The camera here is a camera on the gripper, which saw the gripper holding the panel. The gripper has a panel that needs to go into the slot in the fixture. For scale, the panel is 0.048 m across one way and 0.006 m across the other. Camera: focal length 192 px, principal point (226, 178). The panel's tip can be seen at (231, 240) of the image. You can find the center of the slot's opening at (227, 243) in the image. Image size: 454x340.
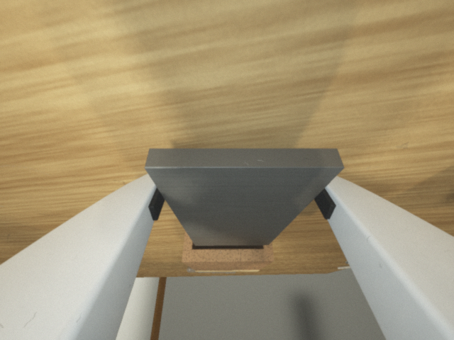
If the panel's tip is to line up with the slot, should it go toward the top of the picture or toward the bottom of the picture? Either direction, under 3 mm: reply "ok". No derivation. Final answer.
ok
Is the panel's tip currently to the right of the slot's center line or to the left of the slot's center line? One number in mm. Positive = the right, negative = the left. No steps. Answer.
3
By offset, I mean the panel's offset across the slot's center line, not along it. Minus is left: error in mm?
3 mm
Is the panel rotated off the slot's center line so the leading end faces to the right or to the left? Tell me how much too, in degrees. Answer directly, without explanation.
0 degrees
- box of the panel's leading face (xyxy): [195, 236, 268, 245]
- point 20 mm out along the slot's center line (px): (228, 236)
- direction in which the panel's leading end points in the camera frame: [-0.01, 0.50, 0.86]
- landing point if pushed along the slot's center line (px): (231, 242)
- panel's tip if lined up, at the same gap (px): (227, 241)
